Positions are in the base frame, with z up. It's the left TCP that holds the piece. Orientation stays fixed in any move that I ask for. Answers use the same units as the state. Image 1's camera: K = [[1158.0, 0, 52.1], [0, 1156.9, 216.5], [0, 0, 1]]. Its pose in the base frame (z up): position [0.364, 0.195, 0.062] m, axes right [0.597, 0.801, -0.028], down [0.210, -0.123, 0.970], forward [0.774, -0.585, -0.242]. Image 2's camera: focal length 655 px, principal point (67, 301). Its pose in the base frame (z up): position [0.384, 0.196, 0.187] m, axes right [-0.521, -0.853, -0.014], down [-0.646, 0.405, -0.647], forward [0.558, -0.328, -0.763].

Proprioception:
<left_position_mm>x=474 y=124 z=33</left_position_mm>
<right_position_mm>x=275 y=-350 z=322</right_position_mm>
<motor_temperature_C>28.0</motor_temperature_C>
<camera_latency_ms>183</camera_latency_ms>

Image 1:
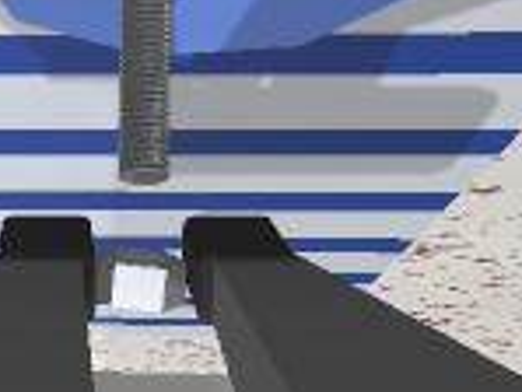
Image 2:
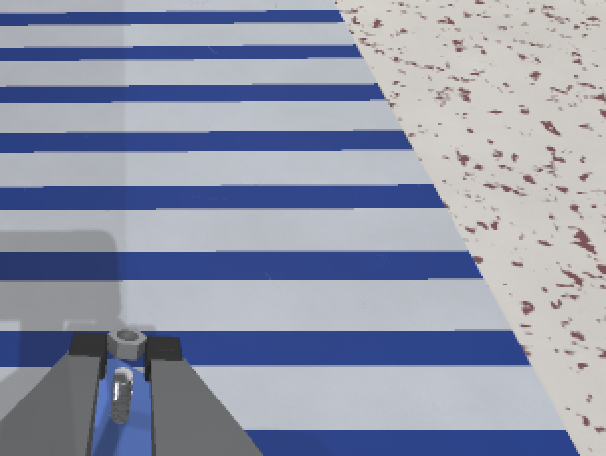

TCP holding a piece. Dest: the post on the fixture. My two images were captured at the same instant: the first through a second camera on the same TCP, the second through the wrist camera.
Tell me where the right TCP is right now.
x=275 y=-350 z=322
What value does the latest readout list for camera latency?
183 ms
